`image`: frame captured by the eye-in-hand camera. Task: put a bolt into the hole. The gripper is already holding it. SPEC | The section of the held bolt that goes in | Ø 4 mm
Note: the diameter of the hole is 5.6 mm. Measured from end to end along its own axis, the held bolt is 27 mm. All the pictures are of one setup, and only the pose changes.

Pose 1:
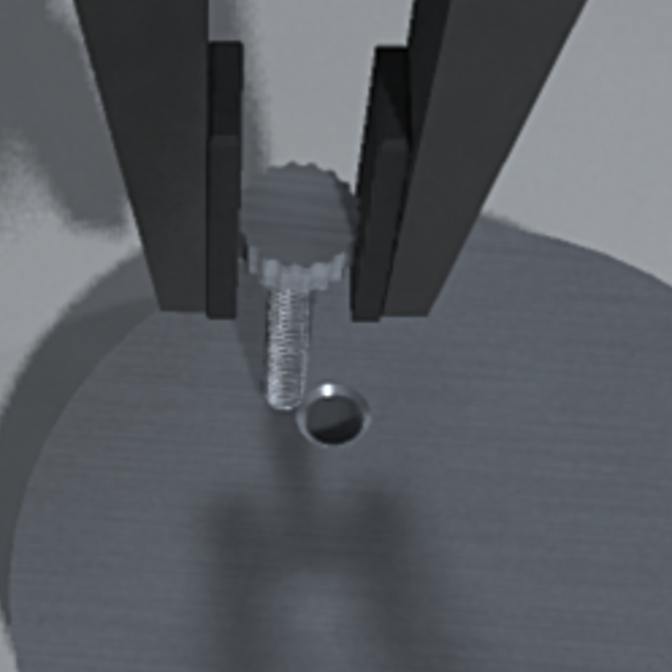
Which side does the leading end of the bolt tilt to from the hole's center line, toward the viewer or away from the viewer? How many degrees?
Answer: 5° away

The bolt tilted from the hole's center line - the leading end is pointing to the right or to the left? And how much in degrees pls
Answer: 4° left

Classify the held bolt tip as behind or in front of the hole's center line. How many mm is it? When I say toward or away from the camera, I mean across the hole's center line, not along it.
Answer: 1.6 mm behind
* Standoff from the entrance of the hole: 1.9 mm

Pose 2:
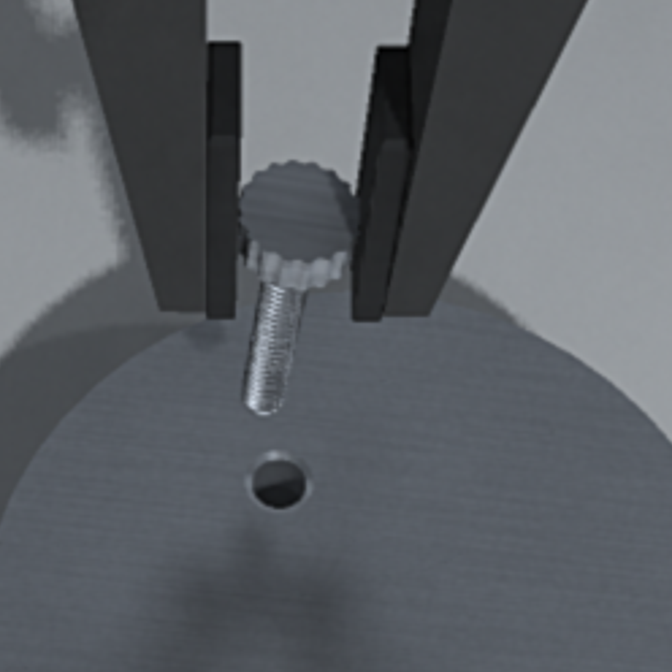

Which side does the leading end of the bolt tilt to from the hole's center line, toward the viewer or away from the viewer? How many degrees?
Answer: 2° toward

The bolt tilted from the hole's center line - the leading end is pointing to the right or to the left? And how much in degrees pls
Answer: 4° left

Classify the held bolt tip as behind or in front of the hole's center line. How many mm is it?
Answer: 0.7 mm behind
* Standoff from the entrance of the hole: 15.5 mm
